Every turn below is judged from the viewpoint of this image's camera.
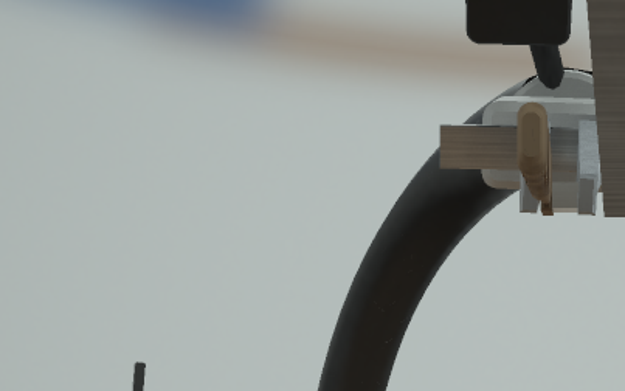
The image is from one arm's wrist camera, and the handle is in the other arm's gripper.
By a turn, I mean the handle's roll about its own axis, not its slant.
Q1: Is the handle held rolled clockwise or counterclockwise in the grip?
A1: counterclockwise

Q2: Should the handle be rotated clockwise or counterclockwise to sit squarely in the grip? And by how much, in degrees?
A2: 3 deg clockwise
